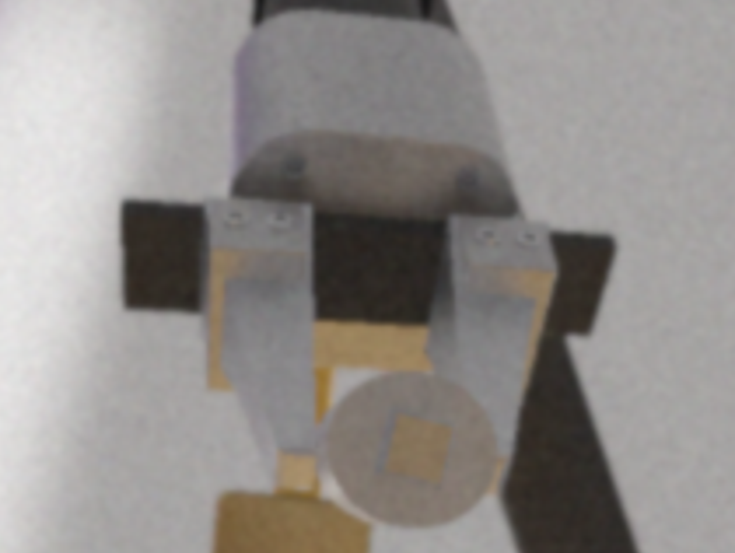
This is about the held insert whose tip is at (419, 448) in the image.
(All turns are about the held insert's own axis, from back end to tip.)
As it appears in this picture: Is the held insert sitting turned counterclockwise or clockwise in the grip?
clockwise
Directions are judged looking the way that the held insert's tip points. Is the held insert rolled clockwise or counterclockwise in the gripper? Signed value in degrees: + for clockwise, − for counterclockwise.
-12
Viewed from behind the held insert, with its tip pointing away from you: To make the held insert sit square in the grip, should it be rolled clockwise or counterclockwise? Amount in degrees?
clockwise, 12°
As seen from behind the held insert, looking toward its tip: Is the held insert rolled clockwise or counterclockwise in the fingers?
counterclockwise
